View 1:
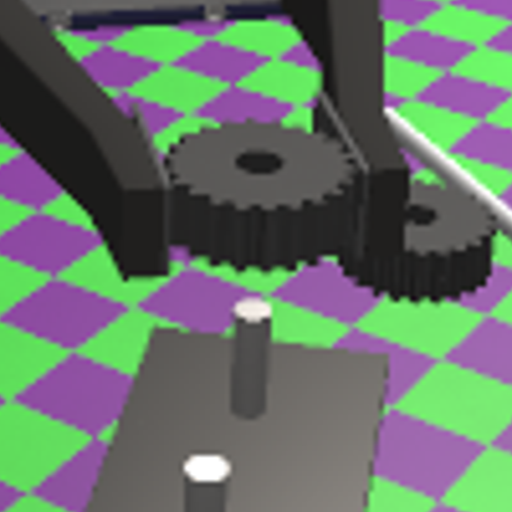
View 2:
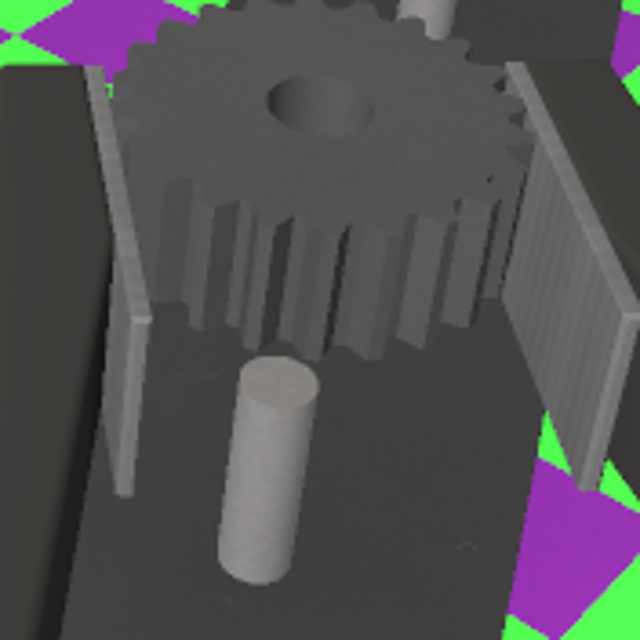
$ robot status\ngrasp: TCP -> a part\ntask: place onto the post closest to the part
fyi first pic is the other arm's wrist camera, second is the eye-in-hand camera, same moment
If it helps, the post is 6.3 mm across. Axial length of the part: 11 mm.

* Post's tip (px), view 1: [252, 309]
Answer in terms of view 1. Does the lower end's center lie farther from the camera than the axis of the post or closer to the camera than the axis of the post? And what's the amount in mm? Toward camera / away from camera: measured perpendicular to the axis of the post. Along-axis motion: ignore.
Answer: 0.0 mm
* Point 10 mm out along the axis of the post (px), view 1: [255, 258]
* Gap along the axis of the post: 16.4 mm
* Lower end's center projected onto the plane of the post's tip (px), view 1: [252, 309]
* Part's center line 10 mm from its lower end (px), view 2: [317, 121]
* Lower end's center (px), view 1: [256, 224]
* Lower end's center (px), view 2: [302, 226]
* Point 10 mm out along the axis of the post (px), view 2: [292, 288]
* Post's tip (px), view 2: [278, 381]
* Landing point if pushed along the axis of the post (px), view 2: [280, 382]
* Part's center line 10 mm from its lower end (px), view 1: [259, 170]
